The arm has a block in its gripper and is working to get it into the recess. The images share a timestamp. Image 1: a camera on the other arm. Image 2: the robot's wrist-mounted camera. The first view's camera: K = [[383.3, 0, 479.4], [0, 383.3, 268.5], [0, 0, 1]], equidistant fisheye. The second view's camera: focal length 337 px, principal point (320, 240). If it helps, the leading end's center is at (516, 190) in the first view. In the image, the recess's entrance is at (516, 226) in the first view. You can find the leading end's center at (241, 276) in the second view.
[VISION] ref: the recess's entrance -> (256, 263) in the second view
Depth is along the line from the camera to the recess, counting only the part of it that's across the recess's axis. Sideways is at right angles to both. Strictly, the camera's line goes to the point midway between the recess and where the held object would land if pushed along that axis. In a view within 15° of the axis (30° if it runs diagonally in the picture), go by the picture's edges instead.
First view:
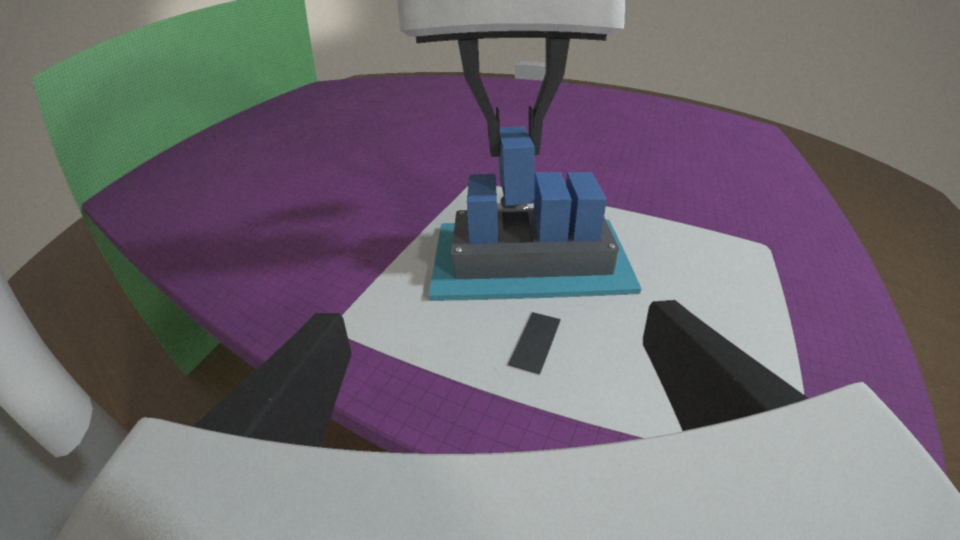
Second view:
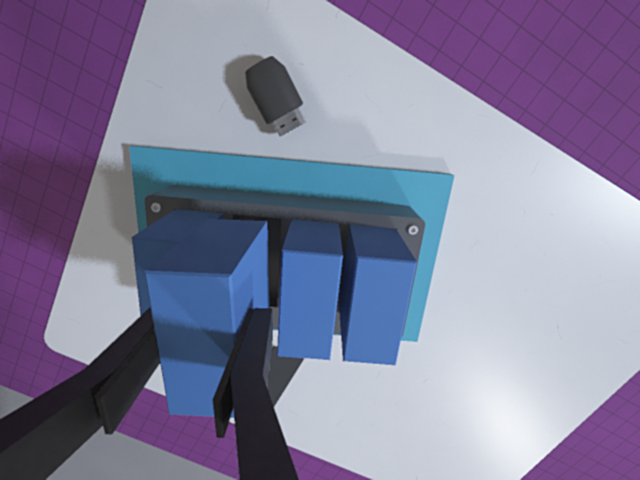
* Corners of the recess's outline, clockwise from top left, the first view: (501, 212), (527, 211), (533, 242), (504, 243)
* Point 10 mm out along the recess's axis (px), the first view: (516, 215)
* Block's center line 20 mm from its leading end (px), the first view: (515, 167)
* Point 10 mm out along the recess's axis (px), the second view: (251, 272)
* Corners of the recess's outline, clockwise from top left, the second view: (232, 214), (281, 218), (277, 307), (232, 303)
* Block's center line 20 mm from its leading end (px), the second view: (226, 302)
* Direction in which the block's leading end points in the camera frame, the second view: [0.05, -0.34, 0.94]
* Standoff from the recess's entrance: 29 mm
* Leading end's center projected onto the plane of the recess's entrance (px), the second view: (255, 249)
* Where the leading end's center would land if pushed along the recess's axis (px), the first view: (515, 221)
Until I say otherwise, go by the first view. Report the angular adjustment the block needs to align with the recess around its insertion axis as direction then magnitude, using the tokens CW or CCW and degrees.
CW 3.5
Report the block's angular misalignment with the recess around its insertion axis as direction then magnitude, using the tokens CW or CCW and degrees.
CCW 3.5
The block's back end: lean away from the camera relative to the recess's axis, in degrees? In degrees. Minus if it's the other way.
-0.2
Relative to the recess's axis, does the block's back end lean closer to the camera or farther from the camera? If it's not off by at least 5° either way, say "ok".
ok
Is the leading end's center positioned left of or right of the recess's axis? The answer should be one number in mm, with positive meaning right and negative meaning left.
-1
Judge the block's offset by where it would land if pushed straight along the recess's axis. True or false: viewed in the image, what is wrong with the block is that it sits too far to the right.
False
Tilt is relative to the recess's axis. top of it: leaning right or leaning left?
left
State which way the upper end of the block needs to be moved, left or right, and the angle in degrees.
Right, 1.7 degrees
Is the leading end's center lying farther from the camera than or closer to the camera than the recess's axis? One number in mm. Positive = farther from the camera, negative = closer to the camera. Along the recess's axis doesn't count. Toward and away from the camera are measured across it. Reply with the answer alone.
7
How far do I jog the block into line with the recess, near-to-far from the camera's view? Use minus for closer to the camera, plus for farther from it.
-7 mm
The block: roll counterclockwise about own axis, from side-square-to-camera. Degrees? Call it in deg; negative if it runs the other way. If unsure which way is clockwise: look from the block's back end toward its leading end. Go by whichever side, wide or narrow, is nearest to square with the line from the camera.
6.8
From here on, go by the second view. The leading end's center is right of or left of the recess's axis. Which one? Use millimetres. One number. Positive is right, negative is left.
-3
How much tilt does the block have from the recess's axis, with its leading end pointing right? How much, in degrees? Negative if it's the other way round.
1.5
